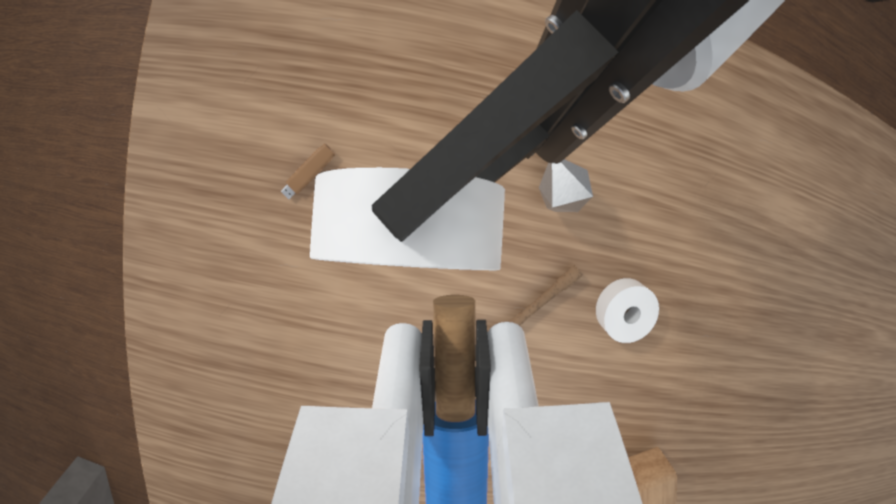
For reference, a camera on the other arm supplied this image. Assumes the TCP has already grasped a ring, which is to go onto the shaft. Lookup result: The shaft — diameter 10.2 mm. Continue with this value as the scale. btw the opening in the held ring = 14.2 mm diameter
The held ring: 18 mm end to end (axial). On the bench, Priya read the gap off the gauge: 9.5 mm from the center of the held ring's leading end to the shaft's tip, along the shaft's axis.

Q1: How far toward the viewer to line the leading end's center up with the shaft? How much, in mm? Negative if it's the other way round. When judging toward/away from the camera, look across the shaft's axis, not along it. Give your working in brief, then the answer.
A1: Leading end at [405, 263], shaft at [454, 300]
Gap along the axis ≈ 9.5 mm
Pushed straight on, it lands at [406, 302]
Its miss has a component of 0.4 px toward the viewer
Scale that way ≈ 1.29 px/mm
Offset = 0.4 / 1.29 = 0.3 mm
=> -0.3

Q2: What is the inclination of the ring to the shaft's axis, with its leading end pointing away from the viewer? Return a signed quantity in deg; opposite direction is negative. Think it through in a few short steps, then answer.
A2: If it were straight, the ring would be seen about 77° from end-on
It's seen about 89° from end-on
Its rear end leans 89 - 77 = 12° away from the viewer, so its leading end points toward the viewer
=> -12

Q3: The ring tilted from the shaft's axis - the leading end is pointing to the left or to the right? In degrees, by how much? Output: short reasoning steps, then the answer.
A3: Leading end at [405, 263]
10 mm back along its center line: [407, 221]
If it were straight, that would be at [403, 221]
The difference has a component of 3.7 px to the right
At about 4.3 px/mm, that's 3.7 / 4.3 = 0.9 mm
Its rear end leans asin(0.9 / 10) = 5° that way, so its leading end points to the left
=> left, 5 degrees
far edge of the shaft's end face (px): [453, 294]
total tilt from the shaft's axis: 13 degrees
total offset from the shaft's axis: 11.4 mm
